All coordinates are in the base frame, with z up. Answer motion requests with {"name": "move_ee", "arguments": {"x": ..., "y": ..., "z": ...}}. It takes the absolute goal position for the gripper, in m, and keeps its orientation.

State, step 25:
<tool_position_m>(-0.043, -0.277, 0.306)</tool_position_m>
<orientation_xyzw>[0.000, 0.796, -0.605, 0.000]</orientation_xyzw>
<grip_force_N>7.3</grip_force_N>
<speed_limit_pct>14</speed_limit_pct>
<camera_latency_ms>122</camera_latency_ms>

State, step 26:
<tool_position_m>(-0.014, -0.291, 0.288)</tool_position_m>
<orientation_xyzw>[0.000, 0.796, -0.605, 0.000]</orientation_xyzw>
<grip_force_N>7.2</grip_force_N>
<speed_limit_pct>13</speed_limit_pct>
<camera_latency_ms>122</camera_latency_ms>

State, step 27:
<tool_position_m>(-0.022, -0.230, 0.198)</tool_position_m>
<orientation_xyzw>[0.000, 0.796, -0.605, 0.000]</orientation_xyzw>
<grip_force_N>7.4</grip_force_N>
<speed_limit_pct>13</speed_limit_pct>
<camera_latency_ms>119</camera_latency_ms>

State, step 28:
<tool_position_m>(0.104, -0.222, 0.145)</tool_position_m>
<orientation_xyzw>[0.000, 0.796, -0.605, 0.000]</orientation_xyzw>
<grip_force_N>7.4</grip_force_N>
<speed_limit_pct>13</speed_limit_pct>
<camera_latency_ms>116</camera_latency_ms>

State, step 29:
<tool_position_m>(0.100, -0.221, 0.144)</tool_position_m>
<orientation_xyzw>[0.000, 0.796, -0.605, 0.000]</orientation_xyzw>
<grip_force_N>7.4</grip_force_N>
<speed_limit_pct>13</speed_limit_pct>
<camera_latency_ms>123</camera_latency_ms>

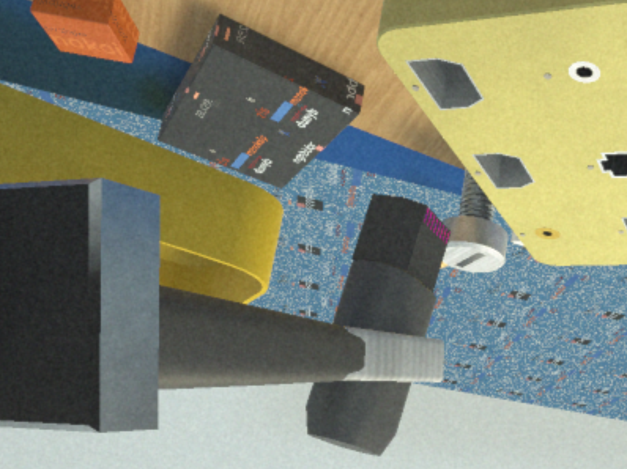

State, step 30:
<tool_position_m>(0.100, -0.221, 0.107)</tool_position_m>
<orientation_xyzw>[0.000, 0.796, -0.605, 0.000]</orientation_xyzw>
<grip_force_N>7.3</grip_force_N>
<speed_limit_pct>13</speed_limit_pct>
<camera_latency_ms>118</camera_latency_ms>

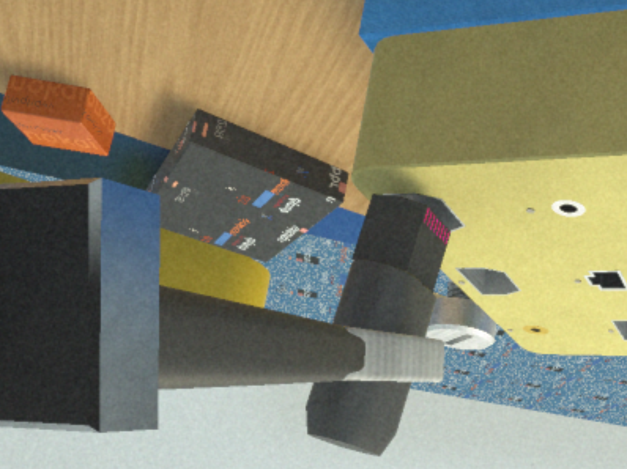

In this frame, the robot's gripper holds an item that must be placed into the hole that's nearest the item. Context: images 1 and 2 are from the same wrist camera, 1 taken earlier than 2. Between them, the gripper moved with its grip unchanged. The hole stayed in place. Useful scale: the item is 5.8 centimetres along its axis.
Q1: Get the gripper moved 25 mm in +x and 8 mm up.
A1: {"name": "move_ee", "arguments": {"x": 0.125, "y": -0.221, "z": 0.115}}
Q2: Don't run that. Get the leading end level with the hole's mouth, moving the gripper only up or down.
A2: {"name": "move_ee", "arguments": {"x": 0.100, "y": -0.221, "z": 0.104}}
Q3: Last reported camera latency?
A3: 118 ms
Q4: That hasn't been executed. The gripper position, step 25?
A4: (-0.043, -0.277, 0.306)
